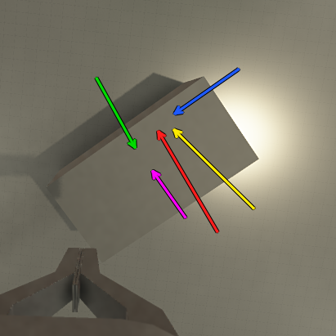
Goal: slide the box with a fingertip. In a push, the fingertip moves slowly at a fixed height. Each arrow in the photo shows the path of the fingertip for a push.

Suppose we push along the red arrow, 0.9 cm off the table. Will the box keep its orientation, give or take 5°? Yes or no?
No

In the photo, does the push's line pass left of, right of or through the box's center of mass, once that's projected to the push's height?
Right of it

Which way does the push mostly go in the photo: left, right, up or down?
up

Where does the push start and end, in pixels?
From [217, 231] to [158, 131]
